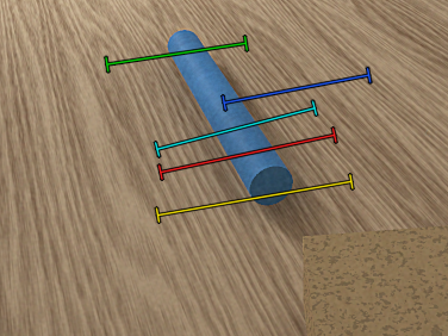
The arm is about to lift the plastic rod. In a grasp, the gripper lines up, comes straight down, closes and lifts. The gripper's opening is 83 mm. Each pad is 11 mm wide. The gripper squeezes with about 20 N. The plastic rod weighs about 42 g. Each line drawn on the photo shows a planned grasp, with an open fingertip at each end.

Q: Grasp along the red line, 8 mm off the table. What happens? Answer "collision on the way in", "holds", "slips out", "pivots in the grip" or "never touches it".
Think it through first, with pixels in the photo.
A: Open fingertips: (160, 172) and (334, 135)
Way in: clear.
The fingers overlap it by 12 mm from their tips.
Width at the pads: 19 mm
Once gripped, the pads press on it head-on.
Weight: about 42 g
Center of mass: (220, 103), 50 mm horizontally from the middle of where it's gripped
The pads can hold that.
Answer: holds
